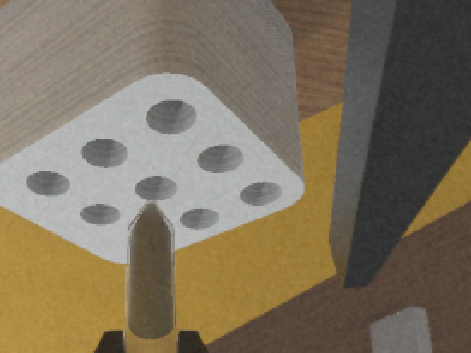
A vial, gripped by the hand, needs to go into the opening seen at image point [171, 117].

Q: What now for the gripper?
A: Tilt the vial's tail end 19° away from the viewer, pivoting on its leading end. Move the vial 6 mm to the right and 12 mm away from the viewer. Then guide it straight in.
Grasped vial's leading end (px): [150, 204]
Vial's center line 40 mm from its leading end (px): [151, 338]
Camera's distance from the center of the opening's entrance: 18.9 cm
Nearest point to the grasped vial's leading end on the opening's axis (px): [174, 228]
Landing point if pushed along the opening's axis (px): [148, 86]
